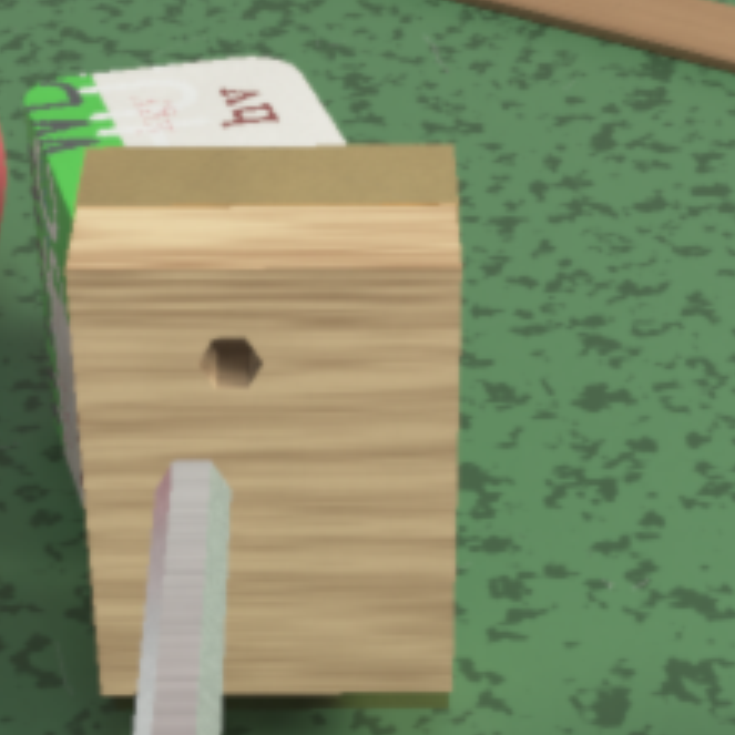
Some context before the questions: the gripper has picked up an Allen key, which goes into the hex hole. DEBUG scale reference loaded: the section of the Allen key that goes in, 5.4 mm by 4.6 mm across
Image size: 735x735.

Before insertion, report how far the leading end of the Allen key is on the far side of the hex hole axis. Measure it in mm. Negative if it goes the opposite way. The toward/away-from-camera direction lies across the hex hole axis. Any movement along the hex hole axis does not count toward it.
-13.0
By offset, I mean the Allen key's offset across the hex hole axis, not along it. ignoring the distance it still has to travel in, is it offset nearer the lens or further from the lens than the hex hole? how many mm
nearer the lens, 13.0 mm
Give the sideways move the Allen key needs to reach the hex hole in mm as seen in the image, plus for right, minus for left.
+2.1 mm
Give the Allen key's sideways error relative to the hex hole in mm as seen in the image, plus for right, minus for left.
-2.1 mm
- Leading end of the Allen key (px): (193,487)
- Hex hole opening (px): (230,363)
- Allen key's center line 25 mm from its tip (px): (179,695)
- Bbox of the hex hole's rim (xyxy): [199, 338, 261, 388]
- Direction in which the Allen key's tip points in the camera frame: [-0.02, -0.61, 0.79]
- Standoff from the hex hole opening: 41.5 mm
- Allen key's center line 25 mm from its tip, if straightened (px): (174,696)
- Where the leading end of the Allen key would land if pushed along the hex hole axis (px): (216,226)
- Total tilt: 0.7°
